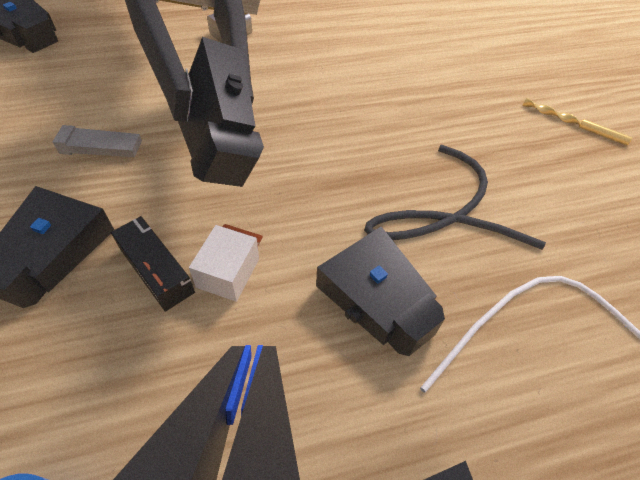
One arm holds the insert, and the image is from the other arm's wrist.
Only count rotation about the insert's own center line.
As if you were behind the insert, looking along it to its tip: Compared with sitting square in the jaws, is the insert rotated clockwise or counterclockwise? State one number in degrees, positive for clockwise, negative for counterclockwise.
-11
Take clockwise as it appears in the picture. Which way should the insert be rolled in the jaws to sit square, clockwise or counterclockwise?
Counterclockwise
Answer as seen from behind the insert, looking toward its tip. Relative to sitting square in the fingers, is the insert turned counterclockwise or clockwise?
Counterclockwise
